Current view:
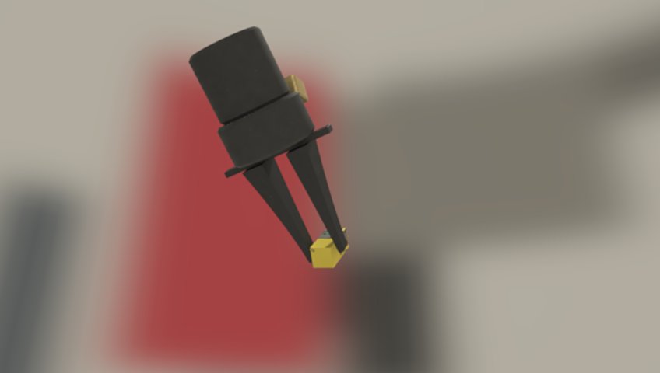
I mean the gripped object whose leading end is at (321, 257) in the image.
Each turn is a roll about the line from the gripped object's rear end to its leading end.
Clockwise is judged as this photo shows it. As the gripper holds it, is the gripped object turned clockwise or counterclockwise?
clockwise

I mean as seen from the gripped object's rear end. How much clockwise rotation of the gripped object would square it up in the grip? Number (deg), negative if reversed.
18

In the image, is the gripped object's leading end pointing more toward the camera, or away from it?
toward

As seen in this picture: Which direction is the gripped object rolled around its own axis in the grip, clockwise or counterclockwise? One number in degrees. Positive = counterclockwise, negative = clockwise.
-18

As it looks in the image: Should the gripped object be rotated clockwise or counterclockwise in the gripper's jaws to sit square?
counterclockwise
